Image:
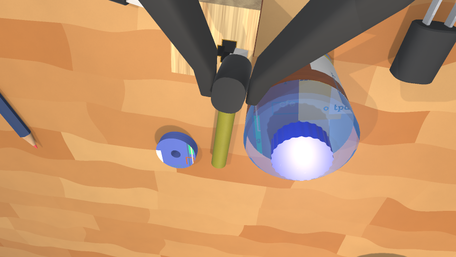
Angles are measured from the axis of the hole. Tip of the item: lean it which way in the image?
Left
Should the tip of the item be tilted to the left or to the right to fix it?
The tip should be tilted to the left.
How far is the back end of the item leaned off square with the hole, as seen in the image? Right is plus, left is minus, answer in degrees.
-2.0°
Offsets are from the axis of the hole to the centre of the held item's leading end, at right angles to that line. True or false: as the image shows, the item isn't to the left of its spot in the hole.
True
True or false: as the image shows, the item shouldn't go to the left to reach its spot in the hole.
False
